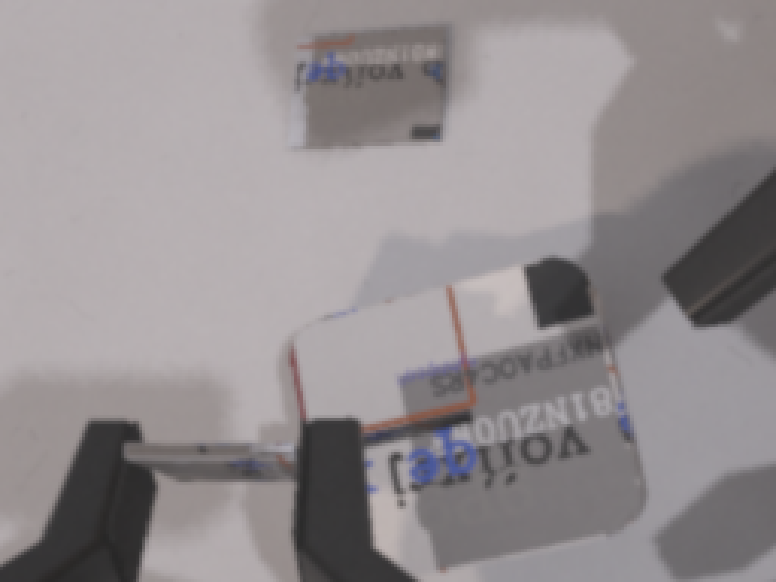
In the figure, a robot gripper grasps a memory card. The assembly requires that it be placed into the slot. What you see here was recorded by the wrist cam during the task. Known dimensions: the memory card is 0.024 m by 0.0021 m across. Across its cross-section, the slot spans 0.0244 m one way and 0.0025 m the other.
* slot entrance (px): (403,432)
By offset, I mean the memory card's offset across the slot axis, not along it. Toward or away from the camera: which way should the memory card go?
Toward the camera
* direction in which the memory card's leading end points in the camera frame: [0.02, 0.34, 0.94]
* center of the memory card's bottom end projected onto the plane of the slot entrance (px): (266,477)
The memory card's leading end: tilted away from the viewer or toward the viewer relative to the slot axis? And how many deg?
away, 15°
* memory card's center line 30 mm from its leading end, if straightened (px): (158,469)
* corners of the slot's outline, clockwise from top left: (335,440), (470,408), (473,422), (337,454)
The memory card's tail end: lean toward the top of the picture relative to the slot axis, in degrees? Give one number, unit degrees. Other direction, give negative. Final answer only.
7
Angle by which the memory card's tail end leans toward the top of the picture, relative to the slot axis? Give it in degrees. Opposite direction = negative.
7
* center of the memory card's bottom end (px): (249,476)
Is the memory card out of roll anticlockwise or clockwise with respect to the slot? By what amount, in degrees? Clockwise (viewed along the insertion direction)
clockwise, 9°
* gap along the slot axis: 7.0 mm
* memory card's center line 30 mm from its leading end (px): (211,452)
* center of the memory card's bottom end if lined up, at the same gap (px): (390,429)
